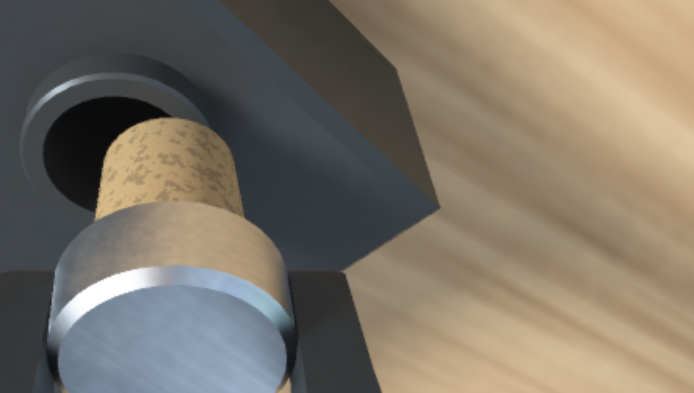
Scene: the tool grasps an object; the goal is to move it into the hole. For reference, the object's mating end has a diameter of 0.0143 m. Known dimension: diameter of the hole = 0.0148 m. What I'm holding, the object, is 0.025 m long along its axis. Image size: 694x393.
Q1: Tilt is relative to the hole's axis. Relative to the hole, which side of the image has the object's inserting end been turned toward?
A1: Left

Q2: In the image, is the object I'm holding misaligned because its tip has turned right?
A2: No

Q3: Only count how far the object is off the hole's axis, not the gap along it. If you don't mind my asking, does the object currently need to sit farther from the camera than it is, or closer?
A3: closer

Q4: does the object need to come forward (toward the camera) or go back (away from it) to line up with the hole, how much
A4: forward, 1 mm

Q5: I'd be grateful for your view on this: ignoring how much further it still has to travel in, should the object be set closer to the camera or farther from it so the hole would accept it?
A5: closer

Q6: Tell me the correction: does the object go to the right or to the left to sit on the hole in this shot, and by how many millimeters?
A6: To the left, 5 millimeters

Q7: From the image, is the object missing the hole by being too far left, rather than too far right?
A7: No

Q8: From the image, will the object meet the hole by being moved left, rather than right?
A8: Yes
